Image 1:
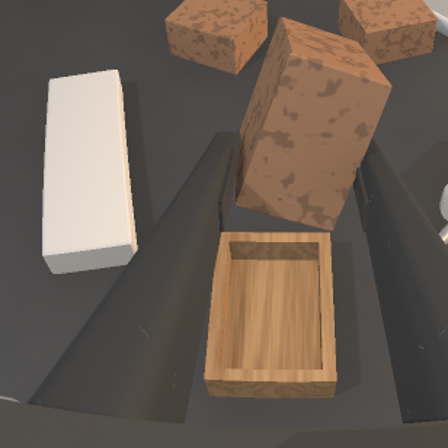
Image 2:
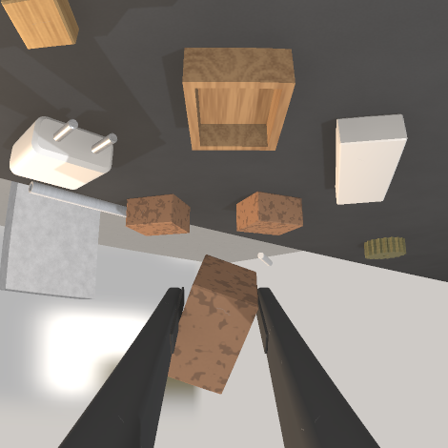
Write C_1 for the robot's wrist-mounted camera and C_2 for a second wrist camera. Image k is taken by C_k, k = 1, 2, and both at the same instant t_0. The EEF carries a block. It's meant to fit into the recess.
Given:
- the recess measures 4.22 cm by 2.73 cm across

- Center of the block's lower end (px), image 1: (279, 181)
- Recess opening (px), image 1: (272, 302)
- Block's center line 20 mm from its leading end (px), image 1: (310, 97)
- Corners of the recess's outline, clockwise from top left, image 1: (228, 241), (318, 241), (322, 369), (218, 368)
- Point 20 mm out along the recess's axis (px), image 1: (269, 266)
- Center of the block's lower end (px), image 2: (229, 277)
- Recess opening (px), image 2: (236, 121)
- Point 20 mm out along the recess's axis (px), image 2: (237, 173)
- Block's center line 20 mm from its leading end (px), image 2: (208, 330)
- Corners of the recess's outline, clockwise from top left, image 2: (194, 88), (282, 89), (267, 146), (200, 146)
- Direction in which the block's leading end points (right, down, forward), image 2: [0.33, -0.93, -0.16]
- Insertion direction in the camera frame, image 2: [0.00, -0.96, 0.28]
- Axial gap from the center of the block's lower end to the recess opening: 55.0 mm
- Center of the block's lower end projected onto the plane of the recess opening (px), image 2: (227, 121)
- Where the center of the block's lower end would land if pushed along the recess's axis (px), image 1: (282, 302)

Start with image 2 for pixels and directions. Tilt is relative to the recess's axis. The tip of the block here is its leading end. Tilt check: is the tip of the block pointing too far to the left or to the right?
right

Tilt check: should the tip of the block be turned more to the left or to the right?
left

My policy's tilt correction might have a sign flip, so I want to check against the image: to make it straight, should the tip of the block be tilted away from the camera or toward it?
The tip should be tilted away from the camera.

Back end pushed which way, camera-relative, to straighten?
Toward the camera.

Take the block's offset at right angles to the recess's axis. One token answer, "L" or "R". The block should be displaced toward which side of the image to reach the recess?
R

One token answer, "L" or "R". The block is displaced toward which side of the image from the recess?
L

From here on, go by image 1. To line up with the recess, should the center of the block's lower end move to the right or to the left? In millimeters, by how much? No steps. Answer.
Left, 3.0 mm
